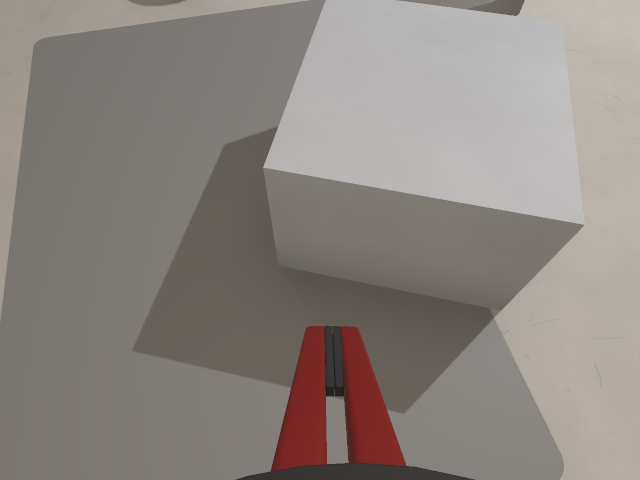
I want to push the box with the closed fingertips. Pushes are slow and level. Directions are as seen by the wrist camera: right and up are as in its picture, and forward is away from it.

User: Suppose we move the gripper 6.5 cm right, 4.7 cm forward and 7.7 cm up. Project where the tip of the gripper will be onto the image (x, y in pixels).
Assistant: (476, 134)

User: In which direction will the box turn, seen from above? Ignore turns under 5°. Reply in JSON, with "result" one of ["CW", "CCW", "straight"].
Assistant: {"result": "CCW"}

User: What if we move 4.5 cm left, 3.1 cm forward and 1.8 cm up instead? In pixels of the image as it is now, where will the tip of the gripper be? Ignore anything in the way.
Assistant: (219, 269)

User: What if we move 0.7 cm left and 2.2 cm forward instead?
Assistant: (313, 318)

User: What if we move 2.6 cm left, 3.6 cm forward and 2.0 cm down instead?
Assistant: (268, 360)

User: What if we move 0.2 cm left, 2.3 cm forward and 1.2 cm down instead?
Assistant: (325, 348)

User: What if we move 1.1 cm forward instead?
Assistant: (331, 324)

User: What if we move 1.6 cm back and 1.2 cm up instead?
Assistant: (333, 301)

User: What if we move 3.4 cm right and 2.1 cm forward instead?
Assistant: (419, 318)

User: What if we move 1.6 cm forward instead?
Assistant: (330, 321)
